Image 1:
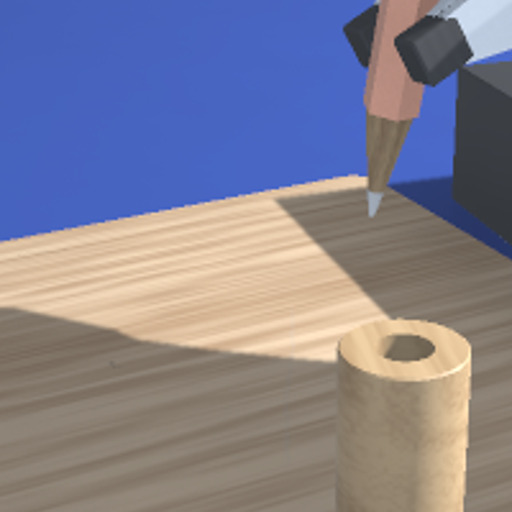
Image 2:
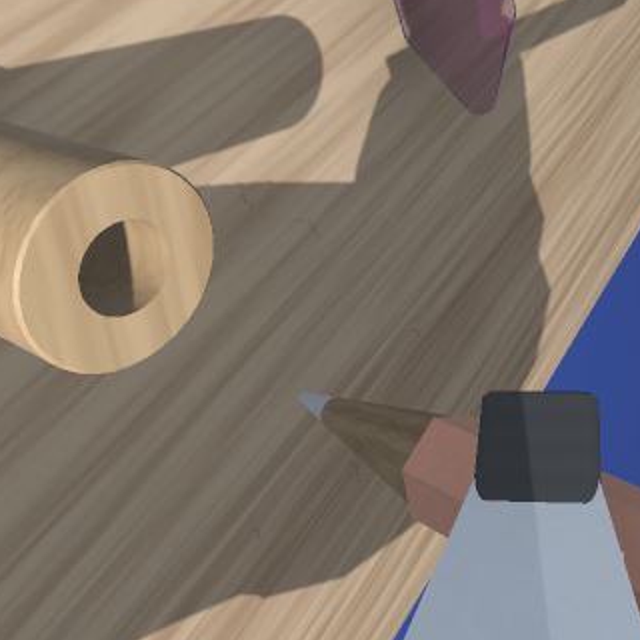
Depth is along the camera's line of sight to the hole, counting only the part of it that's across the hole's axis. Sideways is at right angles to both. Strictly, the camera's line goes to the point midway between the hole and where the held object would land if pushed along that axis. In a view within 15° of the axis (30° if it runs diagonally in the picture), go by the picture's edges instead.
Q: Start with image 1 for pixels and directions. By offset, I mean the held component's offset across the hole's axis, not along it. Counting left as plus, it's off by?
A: 6.3 mm
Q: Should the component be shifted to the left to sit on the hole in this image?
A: No
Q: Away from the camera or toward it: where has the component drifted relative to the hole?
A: Away from it
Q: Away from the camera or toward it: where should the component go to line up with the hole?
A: Toward it
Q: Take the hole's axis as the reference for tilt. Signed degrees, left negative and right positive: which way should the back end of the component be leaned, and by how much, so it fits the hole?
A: -8°
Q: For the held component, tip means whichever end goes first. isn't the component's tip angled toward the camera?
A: no
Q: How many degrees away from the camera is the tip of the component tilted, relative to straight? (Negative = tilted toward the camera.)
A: 4°
